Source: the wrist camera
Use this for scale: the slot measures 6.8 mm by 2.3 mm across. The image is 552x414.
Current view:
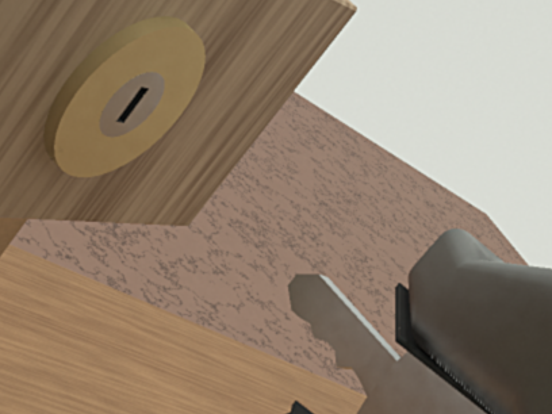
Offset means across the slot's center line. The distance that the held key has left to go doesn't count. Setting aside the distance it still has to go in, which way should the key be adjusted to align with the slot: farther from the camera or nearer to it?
Farther
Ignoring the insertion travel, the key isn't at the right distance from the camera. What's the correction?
Move it farther from the camera.
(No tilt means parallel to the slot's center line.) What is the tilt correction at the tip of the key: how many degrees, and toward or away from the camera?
20° toward the camera
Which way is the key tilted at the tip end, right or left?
Right
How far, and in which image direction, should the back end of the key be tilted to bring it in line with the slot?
3° to the right
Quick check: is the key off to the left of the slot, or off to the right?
It's off to the left.
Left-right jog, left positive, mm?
-1.1 mm
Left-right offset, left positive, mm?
1.1 mm
